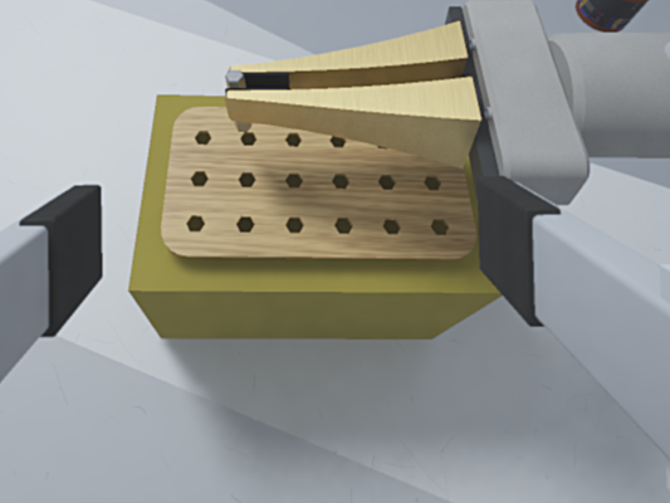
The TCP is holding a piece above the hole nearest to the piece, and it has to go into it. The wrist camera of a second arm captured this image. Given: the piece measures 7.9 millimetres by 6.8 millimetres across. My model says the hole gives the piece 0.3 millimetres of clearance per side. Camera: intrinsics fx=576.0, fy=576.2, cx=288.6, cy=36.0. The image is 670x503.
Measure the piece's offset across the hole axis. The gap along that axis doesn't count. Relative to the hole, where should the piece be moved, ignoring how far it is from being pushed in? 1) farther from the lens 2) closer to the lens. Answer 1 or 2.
1

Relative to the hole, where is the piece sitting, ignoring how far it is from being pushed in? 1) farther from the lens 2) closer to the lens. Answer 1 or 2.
2

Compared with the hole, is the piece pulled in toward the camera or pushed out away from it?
Pulled in

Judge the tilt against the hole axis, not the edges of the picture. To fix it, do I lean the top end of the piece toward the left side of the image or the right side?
Right side

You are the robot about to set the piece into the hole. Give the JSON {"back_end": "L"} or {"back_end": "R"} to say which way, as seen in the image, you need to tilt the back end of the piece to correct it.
{"back_end": "R"}

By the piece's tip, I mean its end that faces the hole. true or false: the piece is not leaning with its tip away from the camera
true

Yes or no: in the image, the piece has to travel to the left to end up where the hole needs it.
No

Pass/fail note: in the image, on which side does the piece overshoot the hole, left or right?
Left

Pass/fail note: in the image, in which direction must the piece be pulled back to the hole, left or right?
Right
